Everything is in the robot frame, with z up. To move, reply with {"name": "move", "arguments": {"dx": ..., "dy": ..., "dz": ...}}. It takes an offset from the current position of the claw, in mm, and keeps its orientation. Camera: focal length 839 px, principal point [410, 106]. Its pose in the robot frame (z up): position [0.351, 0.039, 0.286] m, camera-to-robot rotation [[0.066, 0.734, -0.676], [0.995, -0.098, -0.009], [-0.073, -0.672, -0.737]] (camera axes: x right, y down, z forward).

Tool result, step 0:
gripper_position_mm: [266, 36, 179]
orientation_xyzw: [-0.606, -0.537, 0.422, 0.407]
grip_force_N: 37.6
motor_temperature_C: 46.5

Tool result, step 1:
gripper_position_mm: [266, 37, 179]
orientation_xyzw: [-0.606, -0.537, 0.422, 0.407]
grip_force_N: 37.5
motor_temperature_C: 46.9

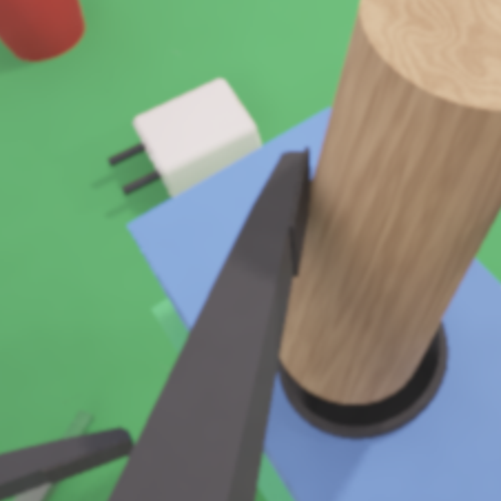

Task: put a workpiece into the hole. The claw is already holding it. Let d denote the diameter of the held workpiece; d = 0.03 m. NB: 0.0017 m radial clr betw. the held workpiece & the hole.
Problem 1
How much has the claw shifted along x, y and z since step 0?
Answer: [0, 1, 0]

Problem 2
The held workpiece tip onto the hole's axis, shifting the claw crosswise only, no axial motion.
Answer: {"name": "move", "arguments": {"dx": -3, "dy": 1, "dz": 0}}
